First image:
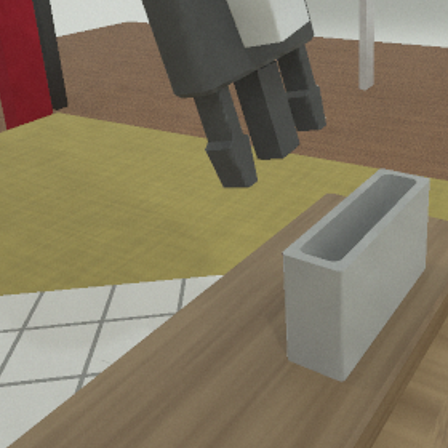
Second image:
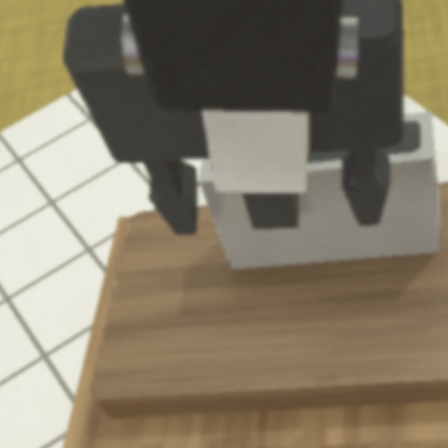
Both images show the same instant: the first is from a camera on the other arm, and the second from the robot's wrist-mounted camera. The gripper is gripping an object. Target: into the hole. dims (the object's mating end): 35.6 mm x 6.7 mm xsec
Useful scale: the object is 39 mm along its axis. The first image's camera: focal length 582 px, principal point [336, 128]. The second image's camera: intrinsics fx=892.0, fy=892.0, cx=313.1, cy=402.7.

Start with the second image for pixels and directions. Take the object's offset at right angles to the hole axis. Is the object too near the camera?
Yes
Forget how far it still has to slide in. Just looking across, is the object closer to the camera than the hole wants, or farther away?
closer
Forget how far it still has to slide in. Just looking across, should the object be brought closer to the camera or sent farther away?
farther away
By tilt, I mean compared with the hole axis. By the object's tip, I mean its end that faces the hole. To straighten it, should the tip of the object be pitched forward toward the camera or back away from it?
The tip should be pitched forward toward the camera.
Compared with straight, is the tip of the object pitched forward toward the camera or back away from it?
The tip is pitched back away from the camera.
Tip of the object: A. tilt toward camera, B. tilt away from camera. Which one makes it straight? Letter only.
A
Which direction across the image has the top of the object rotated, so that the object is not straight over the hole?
Right
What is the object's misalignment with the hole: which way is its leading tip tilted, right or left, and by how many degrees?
Left, 2 degrees
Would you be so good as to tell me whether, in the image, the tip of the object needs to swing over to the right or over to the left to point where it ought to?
It needs to swing 2° over to the right.
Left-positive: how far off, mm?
8.7 mm
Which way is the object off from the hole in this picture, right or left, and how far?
Left, 8.7 mm
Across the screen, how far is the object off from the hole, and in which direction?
8.7 mm to the left
